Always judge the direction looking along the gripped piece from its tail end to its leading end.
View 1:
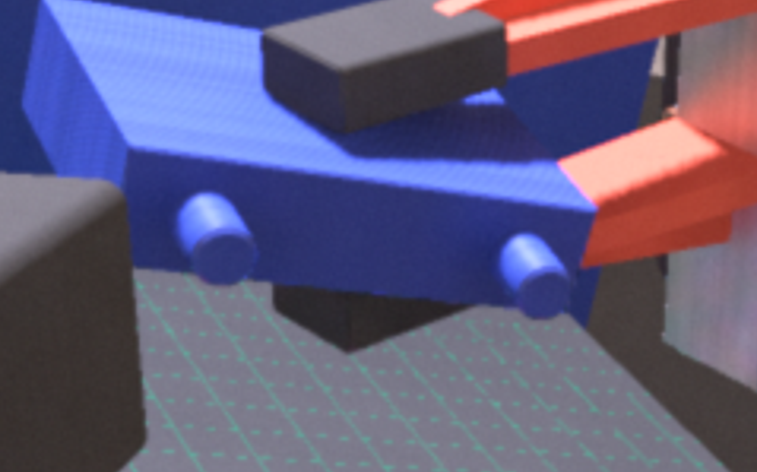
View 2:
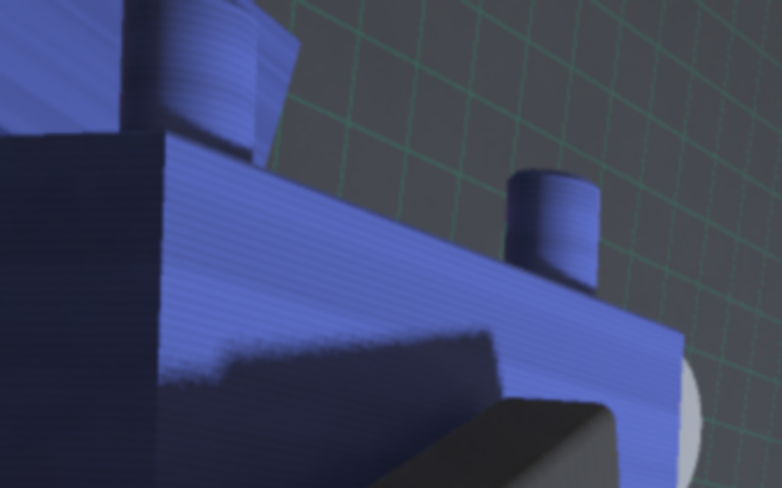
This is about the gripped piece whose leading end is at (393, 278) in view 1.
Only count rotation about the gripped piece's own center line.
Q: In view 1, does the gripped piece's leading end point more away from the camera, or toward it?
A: toward
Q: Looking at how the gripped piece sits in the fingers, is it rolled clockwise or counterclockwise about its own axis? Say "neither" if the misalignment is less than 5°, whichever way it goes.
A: counterclockwise
